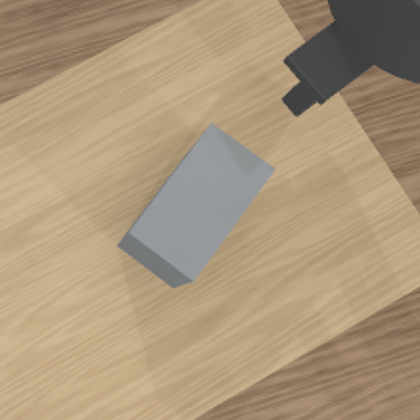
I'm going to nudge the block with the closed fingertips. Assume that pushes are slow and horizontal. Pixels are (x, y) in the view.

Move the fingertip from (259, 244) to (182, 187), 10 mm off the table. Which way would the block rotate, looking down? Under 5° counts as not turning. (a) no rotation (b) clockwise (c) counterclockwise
c
